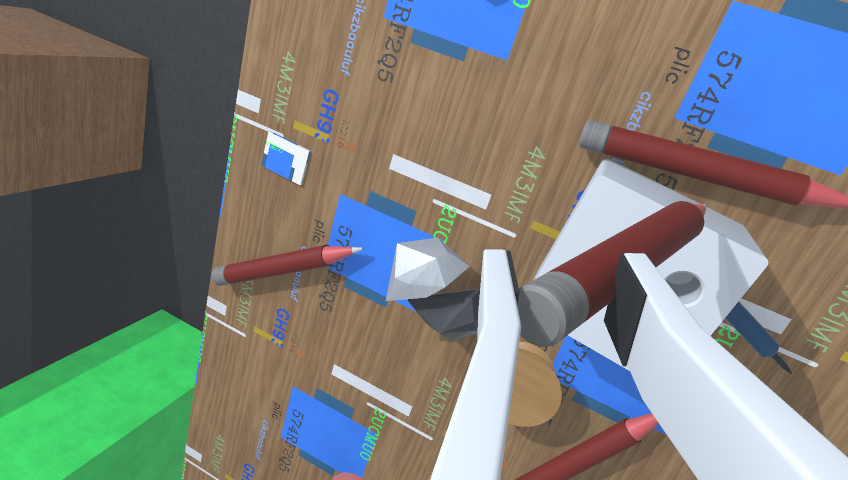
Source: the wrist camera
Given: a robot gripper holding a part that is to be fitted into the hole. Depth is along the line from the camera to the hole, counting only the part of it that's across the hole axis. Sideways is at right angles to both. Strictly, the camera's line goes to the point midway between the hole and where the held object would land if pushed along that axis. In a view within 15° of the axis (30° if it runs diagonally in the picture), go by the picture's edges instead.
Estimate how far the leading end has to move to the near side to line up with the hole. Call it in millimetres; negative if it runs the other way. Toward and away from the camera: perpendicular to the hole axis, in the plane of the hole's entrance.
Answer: -36
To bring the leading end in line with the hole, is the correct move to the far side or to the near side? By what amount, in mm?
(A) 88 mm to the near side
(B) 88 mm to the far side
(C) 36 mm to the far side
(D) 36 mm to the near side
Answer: C
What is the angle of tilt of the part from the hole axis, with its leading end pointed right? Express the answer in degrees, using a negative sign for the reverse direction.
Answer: +19
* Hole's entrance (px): [682, 289]
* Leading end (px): [704, 206]
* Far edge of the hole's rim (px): [687, 304]
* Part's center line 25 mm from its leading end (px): [684, 219]
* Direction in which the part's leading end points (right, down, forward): [0.67, -0.24, 0.70]
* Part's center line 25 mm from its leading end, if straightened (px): [713, 222]
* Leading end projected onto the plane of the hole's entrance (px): [701, 200]
